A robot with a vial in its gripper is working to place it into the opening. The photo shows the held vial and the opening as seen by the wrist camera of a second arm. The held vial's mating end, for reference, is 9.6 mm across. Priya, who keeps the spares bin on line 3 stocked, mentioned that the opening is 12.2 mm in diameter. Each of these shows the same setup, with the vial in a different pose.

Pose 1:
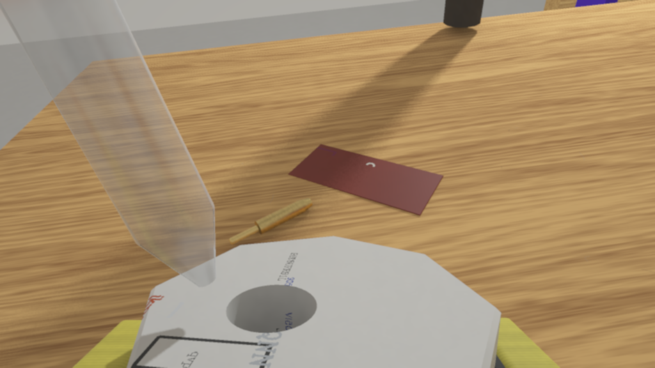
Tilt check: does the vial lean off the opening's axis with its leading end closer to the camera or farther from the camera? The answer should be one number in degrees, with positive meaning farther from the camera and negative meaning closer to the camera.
2
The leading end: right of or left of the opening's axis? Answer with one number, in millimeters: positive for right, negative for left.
-8.2
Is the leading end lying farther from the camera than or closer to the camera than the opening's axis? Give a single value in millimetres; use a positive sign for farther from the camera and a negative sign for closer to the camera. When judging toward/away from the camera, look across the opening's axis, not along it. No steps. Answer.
-0.6
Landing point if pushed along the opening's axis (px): (209, 316)

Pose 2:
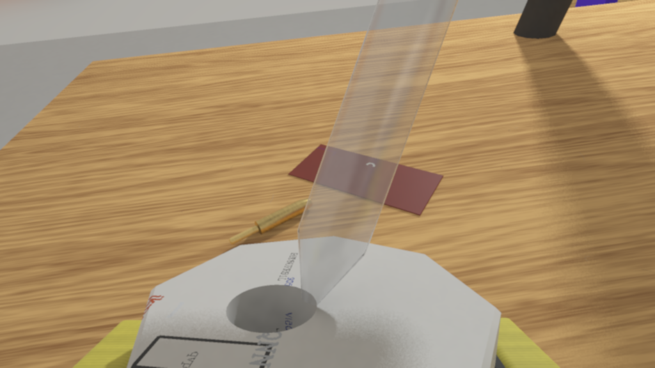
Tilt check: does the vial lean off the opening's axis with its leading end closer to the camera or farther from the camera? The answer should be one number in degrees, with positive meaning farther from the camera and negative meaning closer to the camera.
-7
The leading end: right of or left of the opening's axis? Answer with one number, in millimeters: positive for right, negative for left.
5.1
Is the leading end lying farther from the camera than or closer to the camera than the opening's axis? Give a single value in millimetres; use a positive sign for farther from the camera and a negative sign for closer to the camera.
-0.7
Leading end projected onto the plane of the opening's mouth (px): (310, 306)
